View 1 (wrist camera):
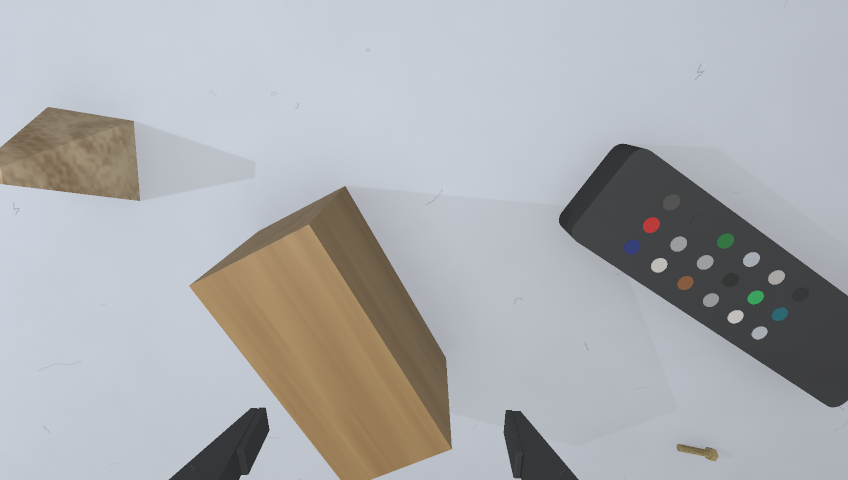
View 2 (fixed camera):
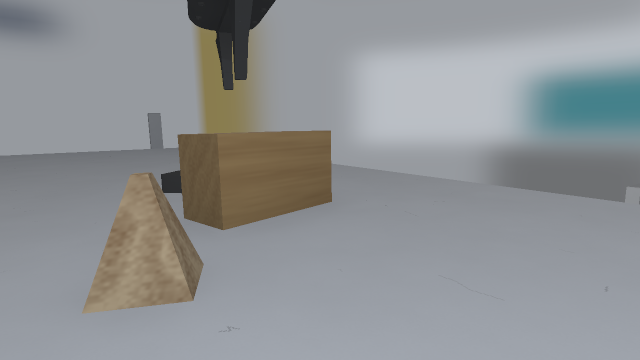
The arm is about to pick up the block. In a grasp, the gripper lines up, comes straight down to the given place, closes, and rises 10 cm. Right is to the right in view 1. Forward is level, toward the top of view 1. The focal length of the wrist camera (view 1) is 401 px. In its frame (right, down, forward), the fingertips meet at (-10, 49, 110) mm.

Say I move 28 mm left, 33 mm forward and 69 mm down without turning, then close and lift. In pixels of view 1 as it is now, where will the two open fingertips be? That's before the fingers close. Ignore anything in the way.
(252, 227) and (410, 228)

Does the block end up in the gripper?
No.
